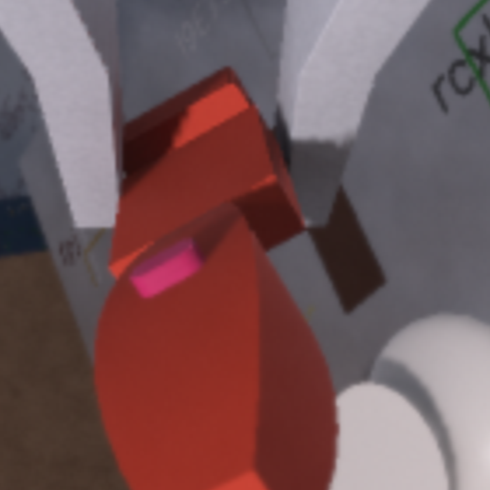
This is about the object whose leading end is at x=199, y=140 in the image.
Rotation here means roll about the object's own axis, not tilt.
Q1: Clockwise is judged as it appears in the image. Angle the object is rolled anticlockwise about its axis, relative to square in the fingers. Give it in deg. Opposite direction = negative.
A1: 30

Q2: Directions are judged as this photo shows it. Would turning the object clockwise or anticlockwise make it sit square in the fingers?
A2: Clockwise
